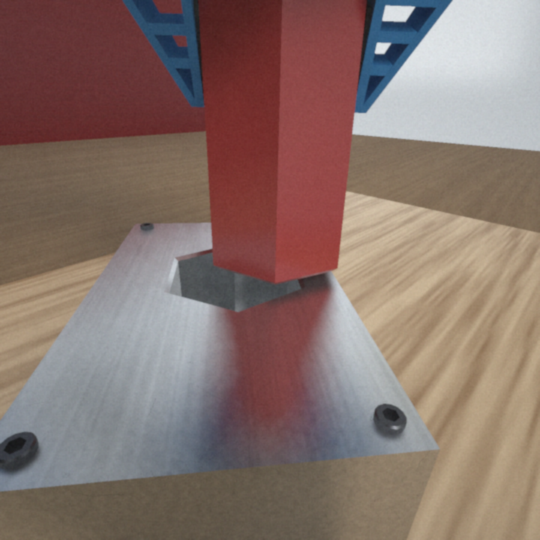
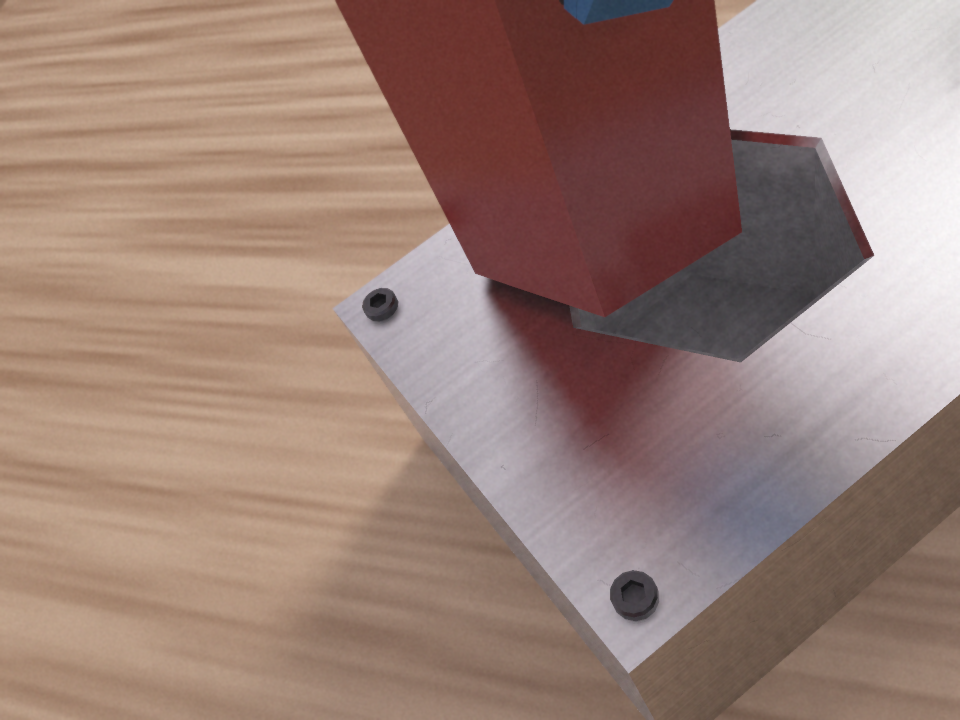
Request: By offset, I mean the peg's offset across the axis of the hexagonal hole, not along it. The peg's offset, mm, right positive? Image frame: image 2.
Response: -12 mm
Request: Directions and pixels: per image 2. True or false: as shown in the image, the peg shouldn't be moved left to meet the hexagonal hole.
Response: True
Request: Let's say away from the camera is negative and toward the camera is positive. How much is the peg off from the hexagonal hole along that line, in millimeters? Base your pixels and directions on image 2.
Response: -7 mm
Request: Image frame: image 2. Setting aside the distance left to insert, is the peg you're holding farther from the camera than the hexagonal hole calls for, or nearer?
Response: Farther
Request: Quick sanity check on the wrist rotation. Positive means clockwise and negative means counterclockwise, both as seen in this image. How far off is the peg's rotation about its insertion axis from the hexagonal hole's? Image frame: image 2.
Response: 8°
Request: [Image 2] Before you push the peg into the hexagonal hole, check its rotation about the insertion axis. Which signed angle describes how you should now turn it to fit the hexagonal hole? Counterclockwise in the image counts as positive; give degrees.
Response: +8°
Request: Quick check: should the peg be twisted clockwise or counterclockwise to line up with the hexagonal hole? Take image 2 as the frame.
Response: counterclockwise
